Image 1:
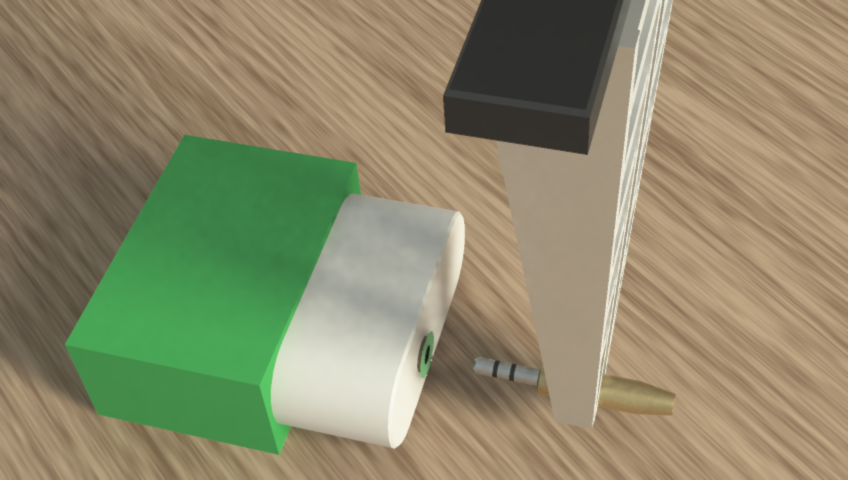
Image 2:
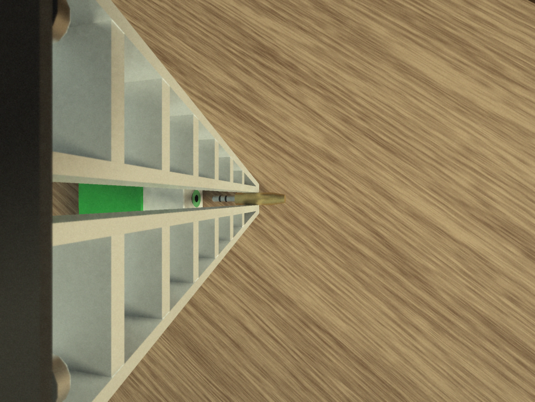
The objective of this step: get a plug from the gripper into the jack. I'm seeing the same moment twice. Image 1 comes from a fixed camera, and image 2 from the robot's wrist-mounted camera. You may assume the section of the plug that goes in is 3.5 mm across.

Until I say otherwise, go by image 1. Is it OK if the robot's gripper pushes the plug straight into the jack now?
Yes. It's lined up and straight, so push it straight in.
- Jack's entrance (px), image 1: (427, 354)
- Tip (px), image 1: (474, 364)
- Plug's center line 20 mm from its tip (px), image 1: (570, 383)
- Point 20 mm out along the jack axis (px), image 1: (521, 373)
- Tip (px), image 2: (212, 198)
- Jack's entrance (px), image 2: (196, 198)
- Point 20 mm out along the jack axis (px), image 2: (229, 198)
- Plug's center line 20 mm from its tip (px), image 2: (247, 198)
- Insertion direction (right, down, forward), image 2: [-0.97, 0.00, 0.25]
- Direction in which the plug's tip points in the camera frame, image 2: [-0.97, 0.00, 0.25]
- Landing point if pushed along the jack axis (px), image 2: (196, 198)
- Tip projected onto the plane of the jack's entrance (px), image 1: (426, 355)
